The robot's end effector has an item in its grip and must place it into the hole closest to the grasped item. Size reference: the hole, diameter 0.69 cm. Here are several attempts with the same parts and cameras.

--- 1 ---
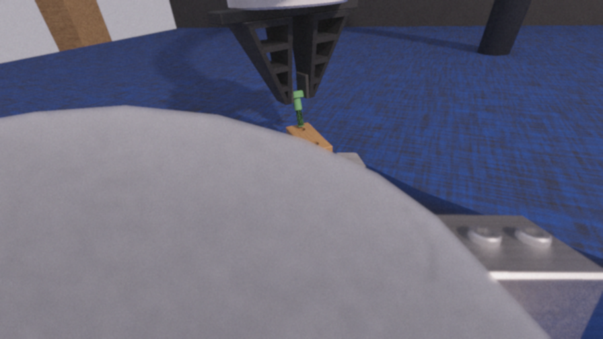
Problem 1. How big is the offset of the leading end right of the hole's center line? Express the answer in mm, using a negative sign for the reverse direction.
0.4
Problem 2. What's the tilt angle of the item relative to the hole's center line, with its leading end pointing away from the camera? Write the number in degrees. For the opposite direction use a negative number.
-21
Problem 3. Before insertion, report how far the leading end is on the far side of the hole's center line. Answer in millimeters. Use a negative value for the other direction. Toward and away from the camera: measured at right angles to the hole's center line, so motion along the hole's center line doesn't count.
1.7
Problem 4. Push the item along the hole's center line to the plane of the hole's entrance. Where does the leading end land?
[301, 128]
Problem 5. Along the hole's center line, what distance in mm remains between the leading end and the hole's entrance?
1.8 mm

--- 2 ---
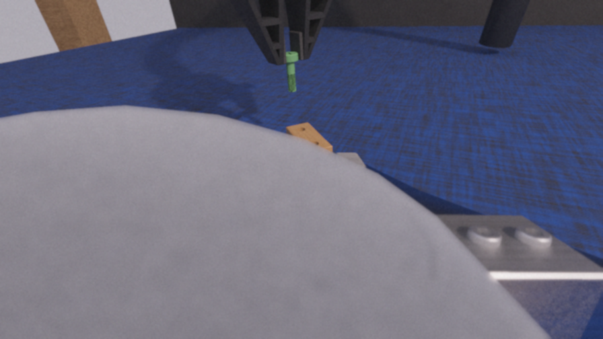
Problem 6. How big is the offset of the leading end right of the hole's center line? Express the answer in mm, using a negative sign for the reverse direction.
-4.4
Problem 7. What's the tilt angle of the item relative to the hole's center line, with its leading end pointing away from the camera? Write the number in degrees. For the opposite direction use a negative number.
0
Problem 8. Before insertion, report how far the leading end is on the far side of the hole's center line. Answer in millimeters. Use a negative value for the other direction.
6.9
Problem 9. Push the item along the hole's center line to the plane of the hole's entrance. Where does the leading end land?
[294, 126]
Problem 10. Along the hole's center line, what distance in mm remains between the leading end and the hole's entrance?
28.0 mm

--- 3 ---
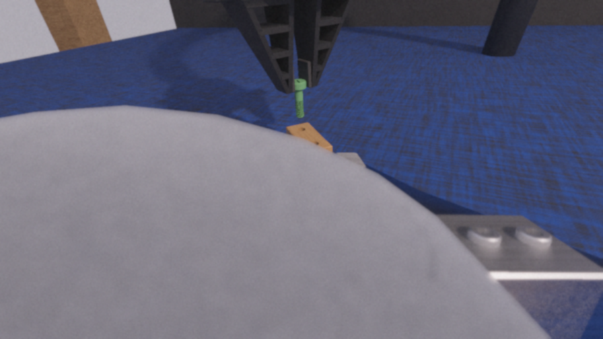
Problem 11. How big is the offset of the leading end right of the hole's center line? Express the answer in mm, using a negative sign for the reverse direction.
0.0
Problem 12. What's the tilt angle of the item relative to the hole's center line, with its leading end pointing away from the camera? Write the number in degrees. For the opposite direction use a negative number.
0
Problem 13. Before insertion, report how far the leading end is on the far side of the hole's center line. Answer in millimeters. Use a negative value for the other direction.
0.0
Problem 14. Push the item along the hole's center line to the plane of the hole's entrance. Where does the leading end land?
[300, 129]
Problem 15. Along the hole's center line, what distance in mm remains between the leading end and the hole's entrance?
10.8 mm

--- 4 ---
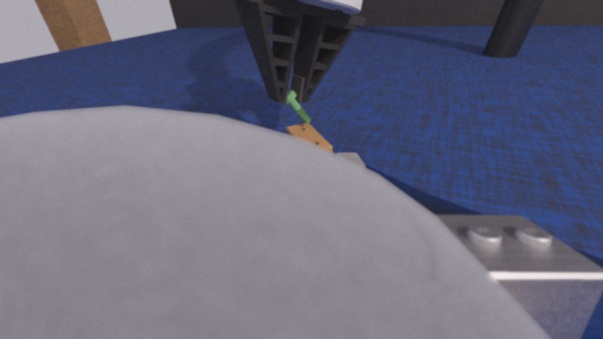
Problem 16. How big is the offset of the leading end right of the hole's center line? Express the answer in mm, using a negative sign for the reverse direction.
5.9
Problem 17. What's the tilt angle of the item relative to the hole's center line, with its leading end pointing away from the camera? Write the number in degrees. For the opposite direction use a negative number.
-2
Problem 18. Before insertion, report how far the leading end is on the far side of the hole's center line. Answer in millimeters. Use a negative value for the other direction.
2.6
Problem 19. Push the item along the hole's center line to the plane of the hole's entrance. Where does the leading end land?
[308, 127]
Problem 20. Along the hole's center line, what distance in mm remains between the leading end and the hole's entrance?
5.2 mm

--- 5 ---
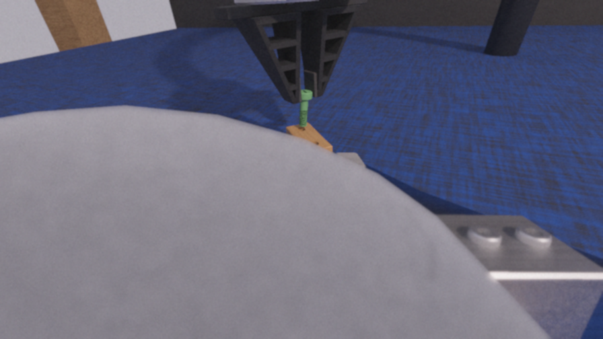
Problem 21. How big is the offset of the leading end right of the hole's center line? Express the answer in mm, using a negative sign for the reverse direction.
1.8
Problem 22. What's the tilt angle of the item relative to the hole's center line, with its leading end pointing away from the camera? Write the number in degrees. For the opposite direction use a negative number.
-4
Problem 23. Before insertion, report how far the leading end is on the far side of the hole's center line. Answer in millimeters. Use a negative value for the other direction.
1.9
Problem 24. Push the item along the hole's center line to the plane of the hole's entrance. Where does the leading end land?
[303, 128]
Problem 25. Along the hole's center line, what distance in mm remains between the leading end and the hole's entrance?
2.3 mm

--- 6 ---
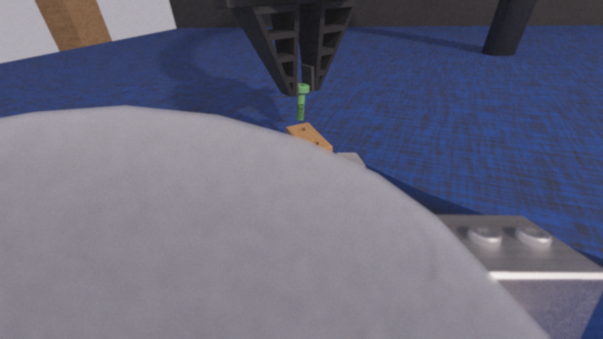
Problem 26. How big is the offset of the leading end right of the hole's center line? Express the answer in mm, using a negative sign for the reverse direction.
-0.4
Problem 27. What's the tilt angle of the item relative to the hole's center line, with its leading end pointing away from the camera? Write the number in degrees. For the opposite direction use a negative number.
-5
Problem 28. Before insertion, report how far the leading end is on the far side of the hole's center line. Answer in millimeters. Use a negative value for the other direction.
5.3
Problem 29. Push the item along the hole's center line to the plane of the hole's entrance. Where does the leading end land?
[300, 126]
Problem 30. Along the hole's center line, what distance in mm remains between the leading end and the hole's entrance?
6.0 mm

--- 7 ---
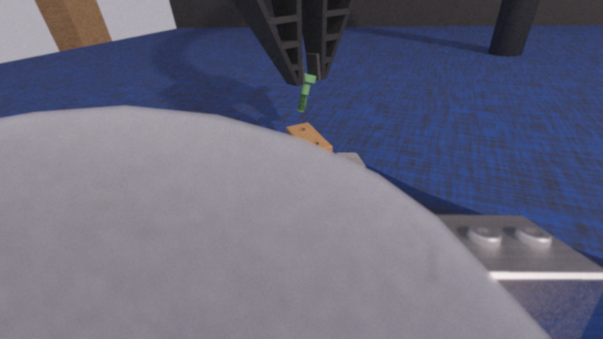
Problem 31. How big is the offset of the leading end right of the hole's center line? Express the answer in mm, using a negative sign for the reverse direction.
0.8
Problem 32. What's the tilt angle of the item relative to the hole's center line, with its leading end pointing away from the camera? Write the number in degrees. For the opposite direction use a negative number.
-11
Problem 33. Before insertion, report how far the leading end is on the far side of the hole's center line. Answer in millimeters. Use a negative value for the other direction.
-1.4
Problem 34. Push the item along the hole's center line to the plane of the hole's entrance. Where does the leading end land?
[301, 130]
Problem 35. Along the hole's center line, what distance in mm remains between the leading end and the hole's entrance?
15.3 mm

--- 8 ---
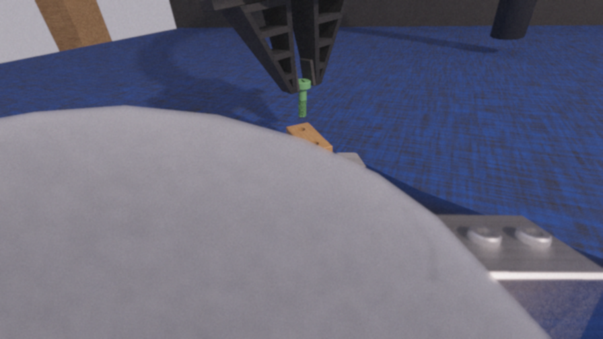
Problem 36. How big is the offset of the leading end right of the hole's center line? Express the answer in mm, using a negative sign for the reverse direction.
1.6
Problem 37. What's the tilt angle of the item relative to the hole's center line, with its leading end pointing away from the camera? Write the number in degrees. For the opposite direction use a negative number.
0
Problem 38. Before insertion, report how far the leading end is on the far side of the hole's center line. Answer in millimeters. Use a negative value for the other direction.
0.8
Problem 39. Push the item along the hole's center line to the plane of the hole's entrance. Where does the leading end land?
[302, 128]
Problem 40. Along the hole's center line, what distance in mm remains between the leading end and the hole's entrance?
10.7 mm
